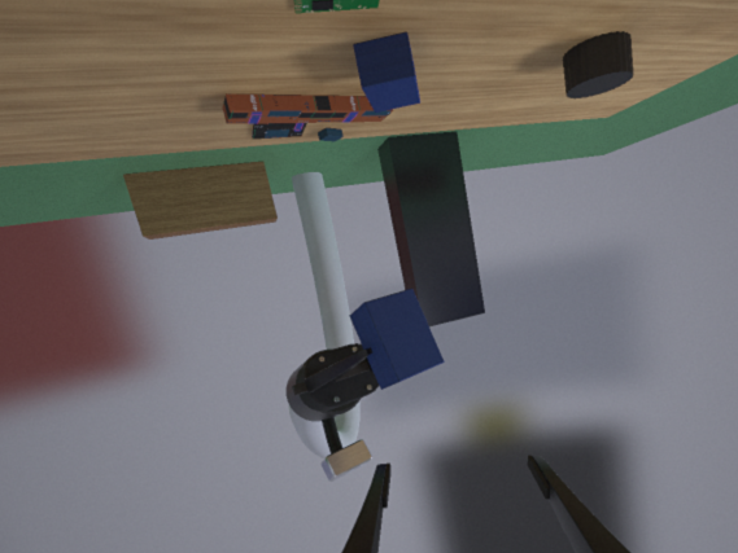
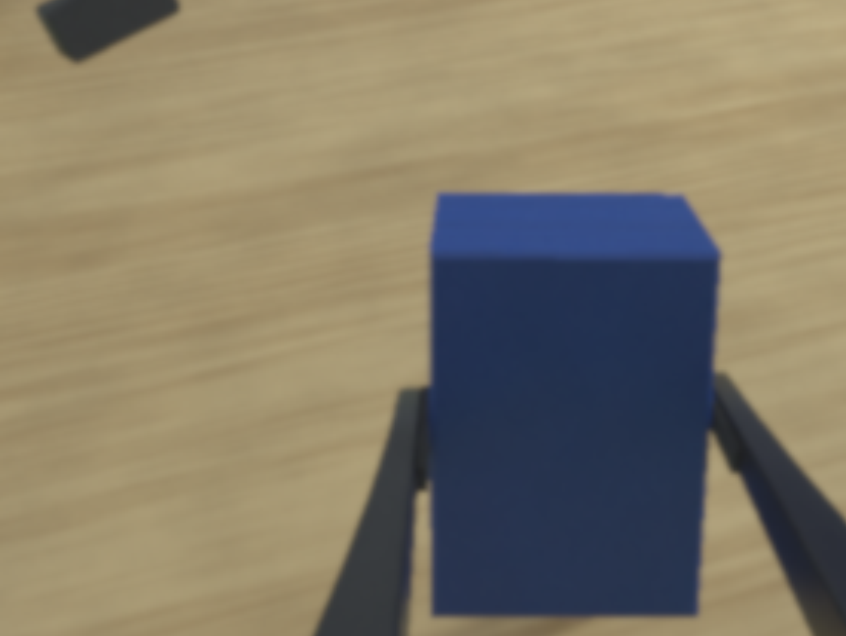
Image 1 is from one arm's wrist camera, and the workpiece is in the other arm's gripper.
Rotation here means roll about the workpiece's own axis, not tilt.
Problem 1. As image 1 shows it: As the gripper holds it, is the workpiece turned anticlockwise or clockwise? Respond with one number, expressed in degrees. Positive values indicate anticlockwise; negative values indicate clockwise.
3
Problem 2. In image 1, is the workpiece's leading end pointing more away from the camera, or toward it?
Toward
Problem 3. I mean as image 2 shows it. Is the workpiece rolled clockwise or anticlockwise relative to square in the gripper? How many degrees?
3 degrees clockwise
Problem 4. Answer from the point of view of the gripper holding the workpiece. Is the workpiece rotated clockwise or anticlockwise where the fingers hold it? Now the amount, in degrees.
3 degrees clockwise
